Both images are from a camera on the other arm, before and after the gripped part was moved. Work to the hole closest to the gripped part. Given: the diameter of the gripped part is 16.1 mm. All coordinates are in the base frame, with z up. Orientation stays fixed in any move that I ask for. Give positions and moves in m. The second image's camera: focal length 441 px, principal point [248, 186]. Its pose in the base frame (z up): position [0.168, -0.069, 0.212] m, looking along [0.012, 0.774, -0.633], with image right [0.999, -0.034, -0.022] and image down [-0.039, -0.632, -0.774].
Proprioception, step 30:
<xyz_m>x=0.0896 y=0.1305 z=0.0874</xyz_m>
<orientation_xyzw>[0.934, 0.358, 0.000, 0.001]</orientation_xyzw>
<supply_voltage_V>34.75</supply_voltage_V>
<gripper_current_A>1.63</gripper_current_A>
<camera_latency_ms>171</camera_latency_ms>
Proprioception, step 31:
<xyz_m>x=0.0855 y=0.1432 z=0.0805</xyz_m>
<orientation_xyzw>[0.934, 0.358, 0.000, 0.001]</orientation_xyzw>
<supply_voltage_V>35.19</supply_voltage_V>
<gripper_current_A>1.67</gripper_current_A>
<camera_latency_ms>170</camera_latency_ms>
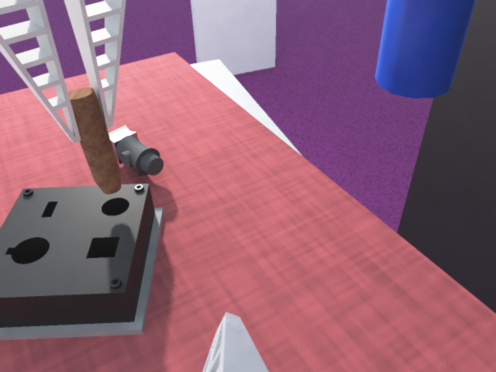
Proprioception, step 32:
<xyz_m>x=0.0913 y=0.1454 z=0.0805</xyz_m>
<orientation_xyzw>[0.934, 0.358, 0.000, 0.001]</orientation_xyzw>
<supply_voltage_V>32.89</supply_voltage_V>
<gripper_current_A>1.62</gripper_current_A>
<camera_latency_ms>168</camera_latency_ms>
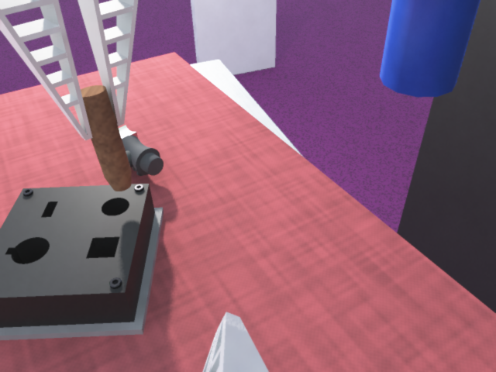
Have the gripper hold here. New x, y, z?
x=0.0913 y=0.1454 z=0.0805
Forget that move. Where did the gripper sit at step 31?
x=0.0855 y=0.1432 z=0.0805
